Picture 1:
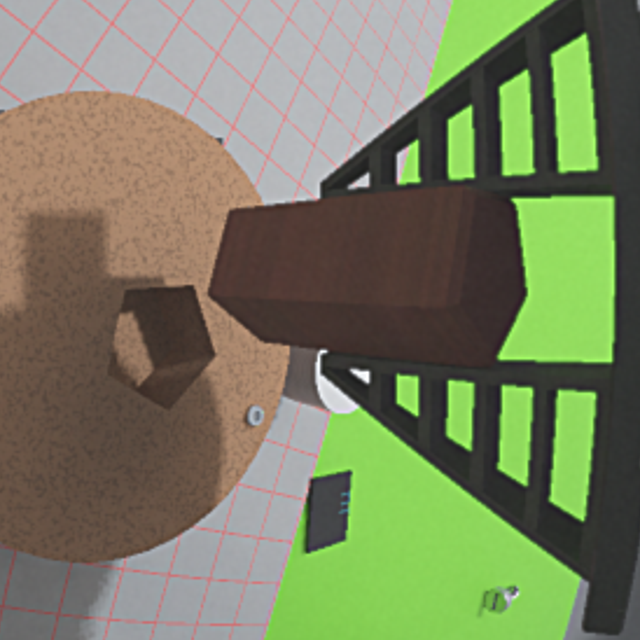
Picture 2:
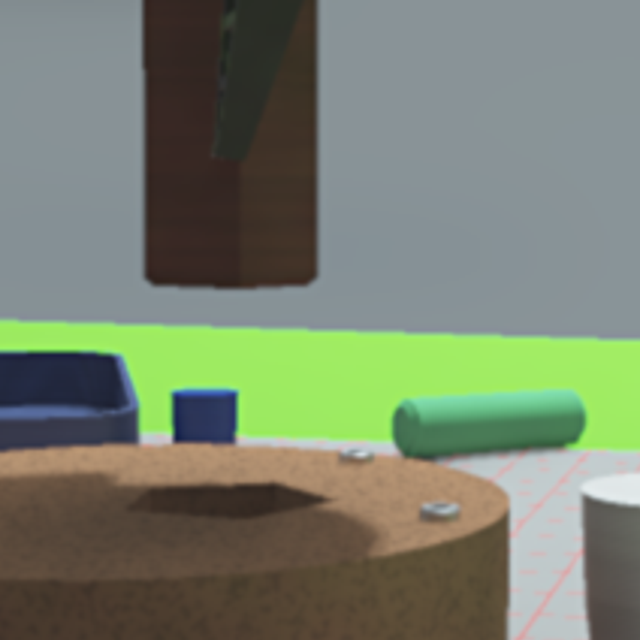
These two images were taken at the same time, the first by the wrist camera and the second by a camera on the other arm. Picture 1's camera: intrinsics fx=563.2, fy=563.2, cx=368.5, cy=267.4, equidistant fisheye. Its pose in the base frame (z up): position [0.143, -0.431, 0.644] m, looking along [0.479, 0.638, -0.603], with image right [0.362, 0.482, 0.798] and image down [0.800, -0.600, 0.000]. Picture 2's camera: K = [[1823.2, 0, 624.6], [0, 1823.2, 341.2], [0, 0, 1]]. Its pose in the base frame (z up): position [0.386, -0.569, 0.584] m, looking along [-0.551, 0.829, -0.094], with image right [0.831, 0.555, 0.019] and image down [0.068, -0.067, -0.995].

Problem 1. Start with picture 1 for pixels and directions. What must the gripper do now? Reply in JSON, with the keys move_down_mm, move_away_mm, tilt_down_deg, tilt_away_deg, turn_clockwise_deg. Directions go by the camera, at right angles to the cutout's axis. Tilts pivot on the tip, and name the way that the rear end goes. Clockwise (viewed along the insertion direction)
{"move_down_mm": 16.5, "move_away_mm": -0.2, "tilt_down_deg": 0, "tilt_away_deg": 0, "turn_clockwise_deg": -2}
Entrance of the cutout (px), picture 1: (163, 343)
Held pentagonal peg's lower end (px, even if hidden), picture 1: (257, 270)
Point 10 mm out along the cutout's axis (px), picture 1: (188, 348)
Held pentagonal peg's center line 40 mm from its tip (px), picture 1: (448, 271)
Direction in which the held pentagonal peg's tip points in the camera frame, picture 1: [-0.80, 0.00, 0.60]
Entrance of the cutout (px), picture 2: (227, 499)
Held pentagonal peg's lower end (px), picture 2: (228, 284)
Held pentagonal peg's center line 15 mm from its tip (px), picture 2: (228, 184)
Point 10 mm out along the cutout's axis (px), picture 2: (227, 429)
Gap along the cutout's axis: 29.6 mm
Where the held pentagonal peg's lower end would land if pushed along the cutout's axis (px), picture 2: (228, 479)
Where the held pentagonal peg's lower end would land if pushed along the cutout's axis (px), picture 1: (170, 270)
